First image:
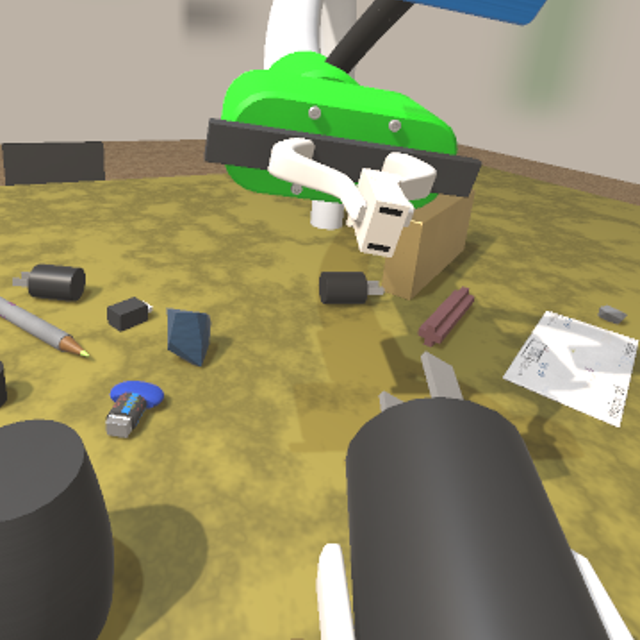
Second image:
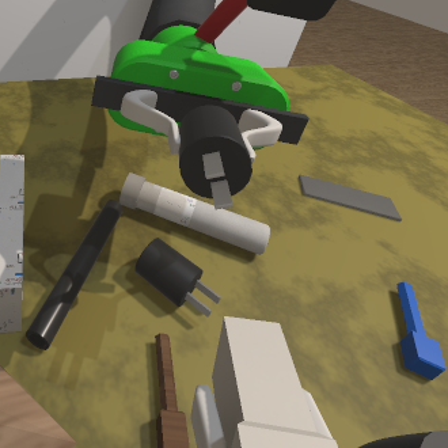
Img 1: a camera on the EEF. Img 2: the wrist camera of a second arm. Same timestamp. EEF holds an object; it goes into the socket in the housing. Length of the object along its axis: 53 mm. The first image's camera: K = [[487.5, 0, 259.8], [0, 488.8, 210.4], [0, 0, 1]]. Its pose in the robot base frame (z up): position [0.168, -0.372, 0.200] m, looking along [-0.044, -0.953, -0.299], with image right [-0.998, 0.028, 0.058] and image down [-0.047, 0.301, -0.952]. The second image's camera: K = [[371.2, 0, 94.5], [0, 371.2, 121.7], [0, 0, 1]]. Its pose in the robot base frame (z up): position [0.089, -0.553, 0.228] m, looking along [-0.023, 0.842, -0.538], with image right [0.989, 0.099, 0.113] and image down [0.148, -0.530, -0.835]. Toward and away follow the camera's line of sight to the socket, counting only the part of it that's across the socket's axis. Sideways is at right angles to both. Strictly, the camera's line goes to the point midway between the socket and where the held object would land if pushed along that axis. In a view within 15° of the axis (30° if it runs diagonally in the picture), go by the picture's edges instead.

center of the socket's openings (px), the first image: (384, 229)
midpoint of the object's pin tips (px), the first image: (414, 379)
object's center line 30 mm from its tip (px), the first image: (451, 540)
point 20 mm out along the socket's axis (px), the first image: (397, 264)
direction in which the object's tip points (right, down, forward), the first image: [0.11, -0.44, 0.89]
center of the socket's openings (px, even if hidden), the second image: (243, 351)
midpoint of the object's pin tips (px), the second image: (219, 191)
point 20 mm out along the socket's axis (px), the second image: (226, 275)
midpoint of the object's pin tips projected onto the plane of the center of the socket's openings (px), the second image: (267, 360)
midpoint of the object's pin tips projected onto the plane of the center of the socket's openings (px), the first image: (367, 232)
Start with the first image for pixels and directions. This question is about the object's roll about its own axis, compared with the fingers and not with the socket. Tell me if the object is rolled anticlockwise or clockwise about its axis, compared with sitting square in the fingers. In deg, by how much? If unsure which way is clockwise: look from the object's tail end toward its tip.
clockwise, 30 deg
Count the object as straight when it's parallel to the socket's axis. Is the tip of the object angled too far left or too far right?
Too far right
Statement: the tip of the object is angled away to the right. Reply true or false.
true
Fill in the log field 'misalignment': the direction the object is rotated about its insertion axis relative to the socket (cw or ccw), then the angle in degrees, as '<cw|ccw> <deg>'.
cw 21
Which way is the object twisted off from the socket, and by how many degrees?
Clockwise, 21°
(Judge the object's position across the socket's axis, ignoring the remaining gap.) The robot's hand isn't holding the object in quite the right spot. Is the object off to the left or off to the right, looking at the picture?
It's off to the left.
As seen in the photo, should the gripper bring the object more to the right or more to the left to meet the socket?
It should bring it more to the right.
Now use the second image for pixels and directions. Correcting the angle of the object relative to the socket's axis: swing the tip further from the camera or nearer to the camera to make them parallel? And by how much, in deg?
further, 2 deg
